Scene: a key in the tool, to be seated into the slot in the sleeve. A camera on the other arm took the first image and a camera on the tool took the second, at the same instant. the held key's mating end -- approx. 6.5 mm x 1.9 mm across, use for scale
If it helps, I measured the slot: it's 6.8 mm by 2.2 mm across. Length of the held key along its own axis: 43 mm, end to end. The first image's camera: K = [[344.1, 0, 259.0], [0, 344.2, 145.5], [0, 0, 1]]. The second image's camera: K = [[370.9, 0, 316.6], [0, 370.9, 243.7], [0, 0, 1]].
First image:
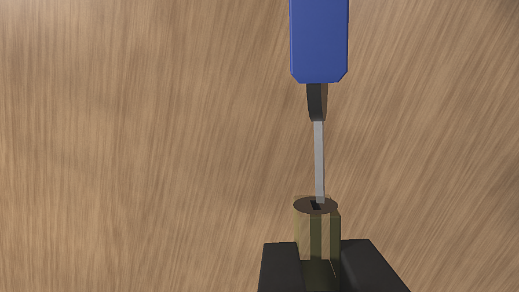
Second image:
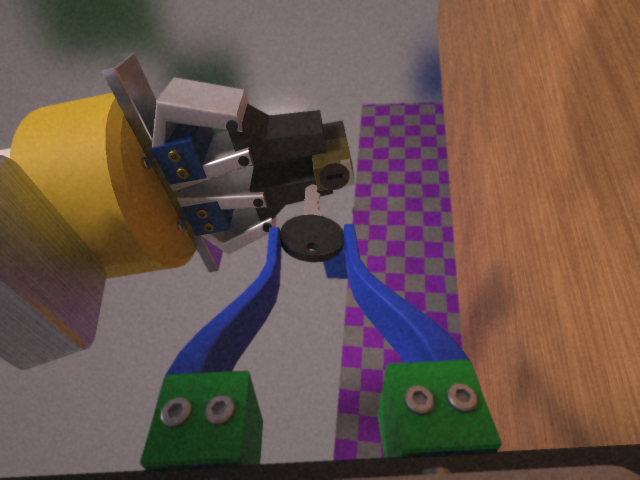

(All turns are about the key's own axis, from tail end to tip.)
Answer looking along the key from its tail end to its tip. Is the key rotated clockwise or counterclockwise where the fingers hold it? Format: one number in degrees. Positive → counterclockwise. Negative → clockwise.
-6
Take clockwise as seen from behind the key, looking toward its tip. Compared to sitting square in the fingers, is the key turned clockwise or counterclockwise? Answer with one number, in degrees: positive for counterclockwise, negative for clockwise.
-6
